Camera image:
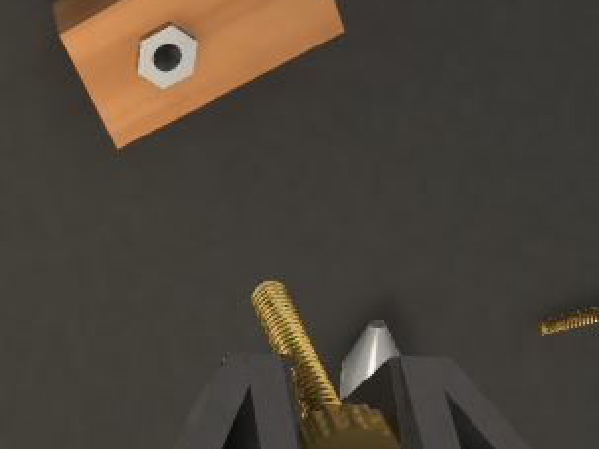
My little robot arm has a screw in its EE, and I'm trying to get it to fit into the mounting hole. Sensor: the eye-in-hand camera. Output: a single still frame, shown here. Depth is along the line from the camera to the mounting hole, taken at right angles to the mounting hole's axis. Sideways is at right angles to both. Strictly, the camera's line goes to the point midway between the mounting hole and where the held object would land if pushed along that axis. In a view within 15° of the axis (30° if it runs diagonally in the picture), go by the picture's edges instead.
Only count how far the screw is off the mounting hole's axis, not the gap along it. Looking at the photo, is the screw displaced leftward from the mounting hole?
Yes
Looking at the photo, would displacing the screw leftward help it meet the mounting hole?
No
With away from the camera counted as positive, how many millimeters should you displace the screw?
2 mm
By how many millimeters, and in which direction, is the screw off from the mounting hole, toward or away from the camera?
2 mm toward the camera
